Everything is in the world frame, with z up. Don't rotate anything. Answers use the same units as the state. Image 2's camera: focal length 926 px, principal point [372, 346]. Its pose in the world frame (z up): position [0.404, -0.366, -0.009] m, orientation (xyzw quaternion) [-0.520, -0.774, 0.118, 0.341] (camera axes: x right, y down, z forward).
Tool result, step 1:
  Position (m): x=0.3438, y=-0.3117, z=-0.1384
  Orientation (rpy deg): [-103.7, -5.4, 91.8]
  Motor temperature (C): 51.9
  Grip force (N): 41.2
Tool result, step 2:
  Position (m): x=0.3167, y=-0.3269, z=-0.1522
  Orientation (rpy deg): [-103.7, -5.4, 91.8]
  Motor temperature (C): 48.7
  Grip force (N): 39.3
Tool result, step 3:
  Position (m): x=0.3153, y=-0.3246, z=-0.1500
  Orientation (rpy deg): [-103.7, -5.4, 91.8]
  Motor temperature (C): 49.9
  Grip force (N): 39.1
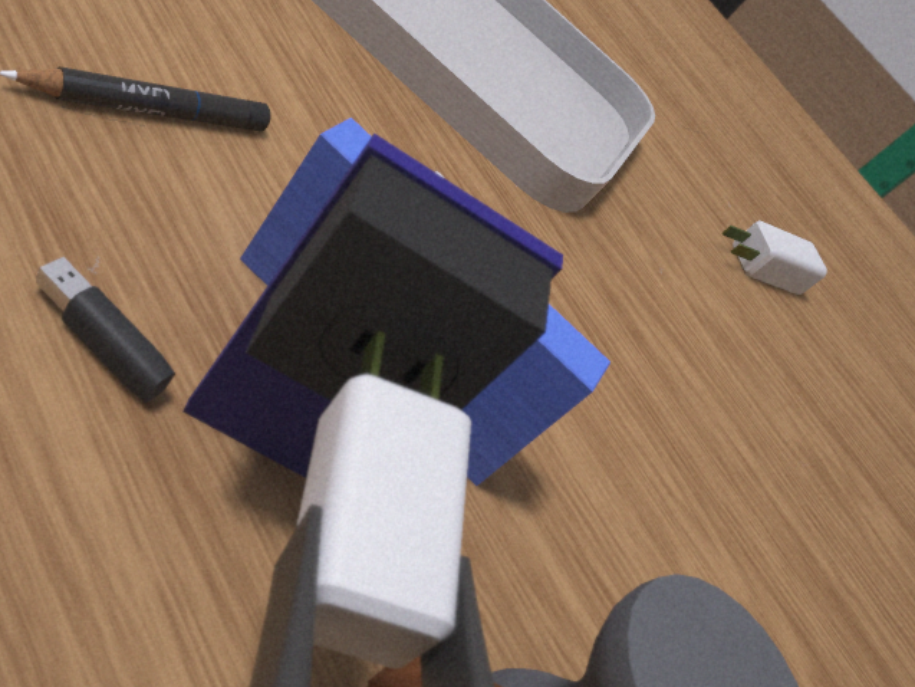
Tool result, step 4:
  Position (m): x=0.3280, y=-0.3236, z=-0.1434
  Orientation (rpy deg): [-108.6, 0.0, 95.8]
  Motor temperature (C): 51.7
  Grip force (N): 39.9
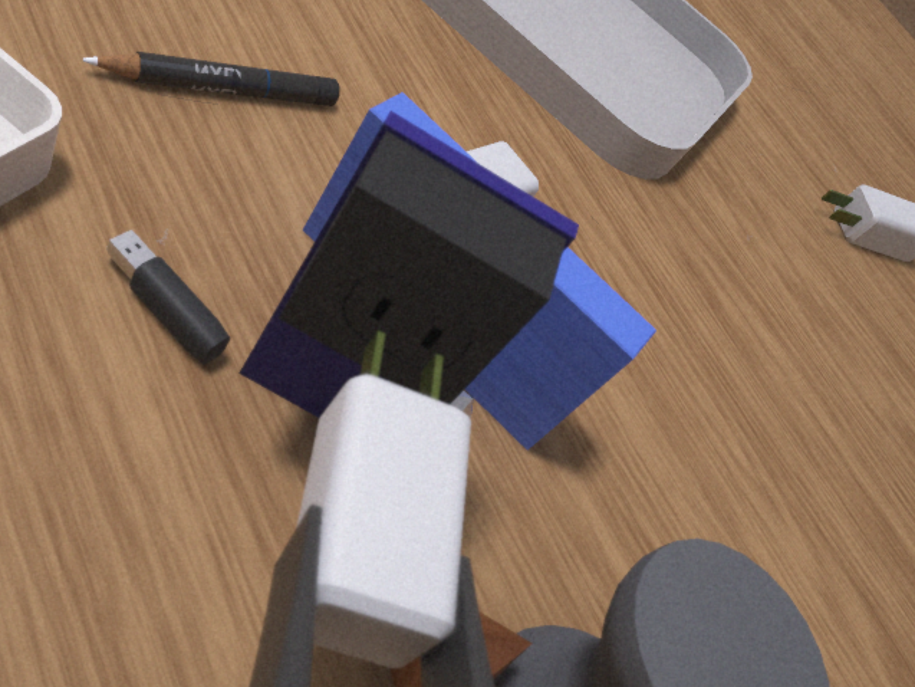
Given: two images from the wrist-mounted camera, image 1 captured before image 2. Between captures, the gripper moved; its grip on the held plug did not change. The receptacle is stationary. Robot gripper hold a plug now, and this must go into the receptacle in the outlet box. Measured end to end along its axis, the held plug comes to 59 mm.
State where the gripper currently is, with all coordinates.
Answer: x=0.3280, y=-0.3236, z=-0.1434

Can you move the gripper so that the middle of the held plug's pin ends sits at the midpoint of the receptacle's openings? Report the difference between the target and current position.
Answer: x=-0.0154, y=0.0013, z=-0.0090

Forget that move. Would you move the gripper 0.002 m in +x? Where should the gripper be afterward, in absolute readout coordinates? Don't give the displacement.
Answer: x=0.3300, y=-0.3236, z=-0.1434
